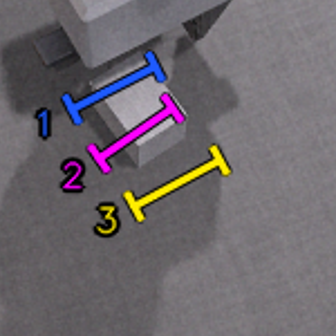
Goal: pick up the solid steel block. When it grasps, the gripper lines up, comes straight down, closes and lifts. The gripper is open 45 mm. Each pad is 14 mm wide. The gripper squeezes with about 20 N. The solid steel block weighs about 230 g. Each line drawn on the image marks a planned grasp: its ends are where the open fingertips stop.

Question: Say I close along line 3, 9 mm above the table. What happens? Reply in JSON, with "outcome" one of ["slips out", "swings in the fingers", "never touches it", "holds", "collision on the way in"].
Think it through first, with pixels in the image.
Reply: Open fingertips: (134, 206) and (219, 160)
Way in: clear.
Between the pads: nothing. They close 11 mm to the side of it.
Answer: {"outcome": "never touches it"}
